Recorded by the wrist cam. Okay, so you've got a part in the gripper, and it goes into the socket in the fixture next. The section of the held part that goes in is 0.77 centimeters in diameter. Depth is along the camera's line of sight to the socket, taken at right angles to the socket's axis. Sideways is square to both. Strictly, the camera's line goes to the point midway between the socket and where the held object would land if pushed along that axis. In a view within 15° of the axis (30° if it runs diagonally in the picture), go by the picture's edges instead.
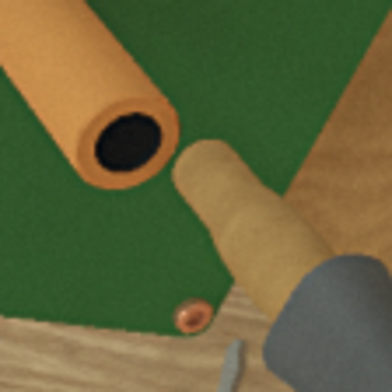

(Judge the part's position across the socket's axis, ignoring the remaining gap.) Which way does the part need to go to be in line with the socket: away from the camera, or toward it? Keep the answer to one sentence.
It needs to go toward the camera.
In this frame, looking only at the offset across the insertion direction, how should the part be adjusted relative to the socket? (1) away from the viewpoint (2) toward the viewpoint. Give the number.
2
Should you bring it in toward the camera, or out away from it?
In toward the camera
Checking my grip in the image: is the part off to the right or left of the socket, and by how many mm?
Right, 4.9 mm
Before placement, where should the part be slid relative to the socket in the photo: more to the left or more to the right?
It should be slid more to the left.
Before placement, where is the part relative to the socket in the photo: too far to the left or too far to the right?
It's too far to the right.
